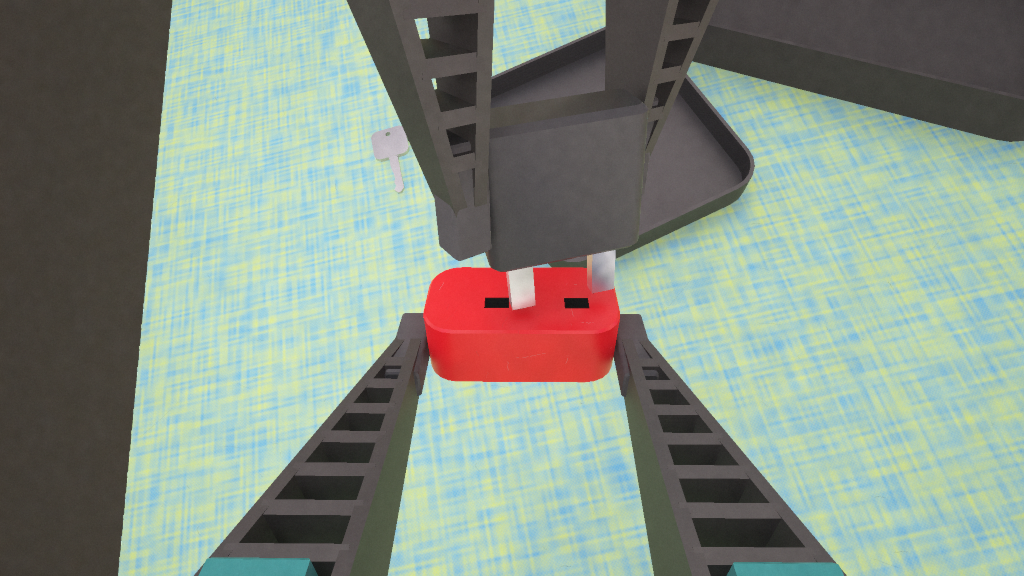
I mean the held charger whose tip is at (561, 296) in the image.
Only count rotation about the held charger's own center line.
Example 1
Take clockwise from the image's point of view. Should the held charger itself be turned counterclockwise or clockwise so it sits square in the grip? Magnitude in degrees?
Counterclockwise, 22°
